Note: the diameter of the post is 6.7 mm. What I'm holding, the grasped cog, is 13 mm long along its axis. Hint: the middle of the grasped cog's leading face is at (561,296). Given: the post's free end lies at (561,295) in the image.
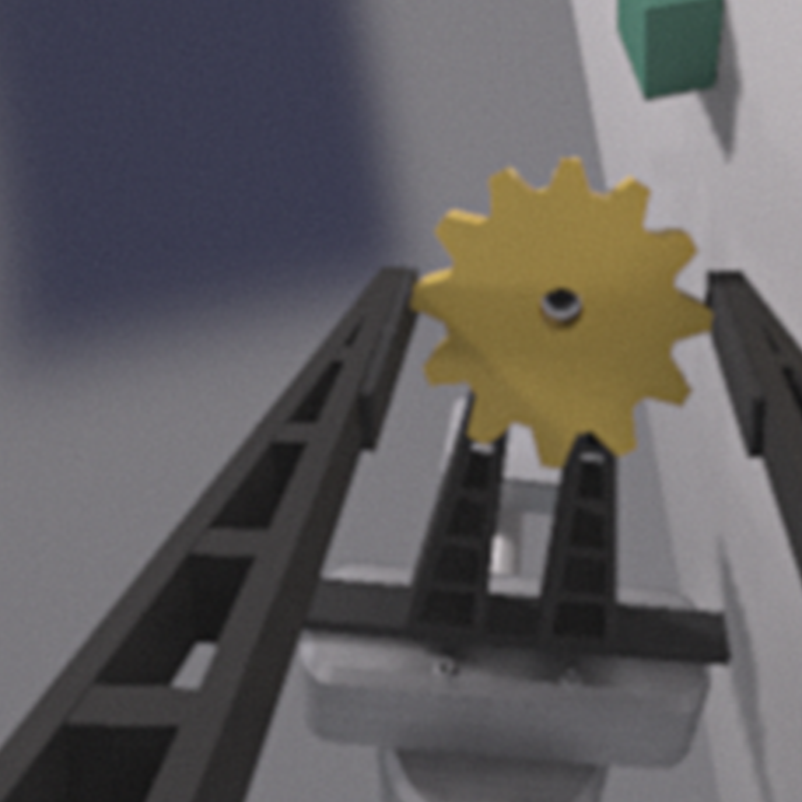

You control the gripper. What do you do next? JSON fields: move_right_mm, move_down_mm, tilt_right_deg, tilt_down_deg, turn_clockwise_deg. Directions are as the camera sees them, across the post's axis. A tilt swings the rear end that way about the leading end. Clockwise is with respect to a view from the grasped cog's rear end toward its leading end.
{"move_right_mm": 0.0, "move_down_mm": 0.0, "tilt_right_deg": 0, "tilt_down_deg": 0, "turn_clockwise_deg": 0}
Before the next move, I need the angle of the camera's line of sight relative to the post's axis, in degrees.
9°
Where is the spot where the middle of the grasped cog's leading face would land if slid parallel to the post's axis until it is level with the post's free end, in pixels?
(561,295)
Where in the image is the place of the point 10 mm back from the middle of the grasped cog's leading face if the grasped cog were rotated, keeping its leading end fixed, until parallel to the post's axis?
(561,305)
